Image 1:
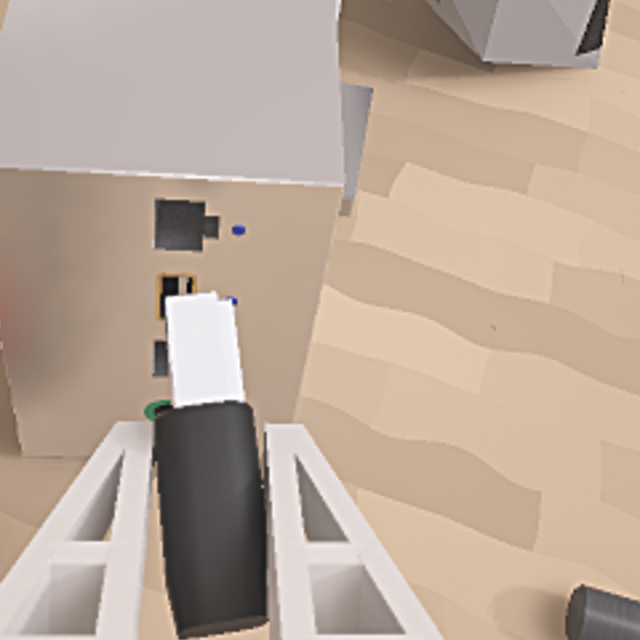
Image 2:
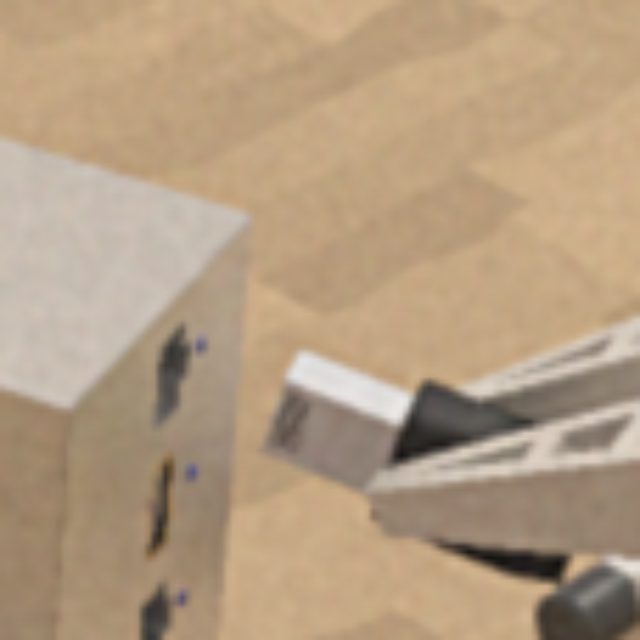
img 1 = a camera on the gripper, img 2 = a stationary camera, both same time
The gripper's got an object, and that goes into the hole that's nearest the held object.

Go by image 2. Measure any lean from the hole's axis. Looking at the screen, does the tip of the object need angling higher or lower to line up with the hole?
Lower

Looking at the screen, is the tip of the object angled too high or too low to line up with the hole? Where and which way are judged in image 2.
Too high

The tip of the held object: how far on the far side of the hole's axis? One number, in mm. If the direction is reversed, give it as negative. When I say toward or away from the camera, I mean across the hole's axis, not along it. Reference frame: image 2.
1.9

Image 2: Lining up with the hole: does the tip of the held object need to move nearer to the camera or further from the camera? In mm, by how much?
1.9 mm nearer

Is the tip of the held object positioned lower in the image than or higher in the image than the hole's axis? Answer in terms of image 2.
higher

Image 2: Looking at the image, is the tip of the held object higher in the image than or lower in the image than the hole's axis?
higher

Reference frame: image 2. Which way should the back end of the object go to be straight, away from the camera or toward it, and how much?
Toward the camera, 14 degrees.

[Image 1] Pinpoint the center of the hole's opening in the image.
[179, 226]

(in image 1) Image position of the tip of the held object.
[190, 309]

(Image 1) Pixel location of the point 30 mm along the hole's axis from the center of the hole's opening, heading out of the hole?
[163, 421]

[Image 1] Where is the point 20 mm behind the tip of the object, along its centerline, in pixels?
[206, 460]

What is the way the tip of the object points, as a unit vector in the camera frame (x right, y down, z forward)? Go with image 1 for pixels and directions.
[-0.16, -0.86, 0.49]

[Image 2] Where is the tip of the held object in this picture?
[280, 401]

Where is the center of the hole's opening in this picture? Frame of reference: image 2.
[169, 377]

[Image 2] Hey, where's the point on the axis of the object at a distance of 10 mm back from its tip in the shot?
[357, 432]

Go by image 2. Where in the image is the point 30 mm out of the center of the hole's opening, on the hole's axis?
[394, 450]

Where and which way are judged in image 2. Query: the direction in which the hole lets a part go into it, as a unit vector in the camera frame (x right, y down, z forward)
[-0.87, -0.26, 0.42]

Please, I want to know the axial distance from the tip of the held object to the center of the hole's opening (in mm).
13.8

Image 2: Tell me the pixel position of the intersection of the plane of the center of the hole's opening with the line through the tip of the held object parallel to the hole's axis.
[177, 368]

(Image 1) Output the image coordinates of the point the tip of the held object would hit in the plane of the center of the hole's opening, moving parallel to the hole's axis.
[195, 226]
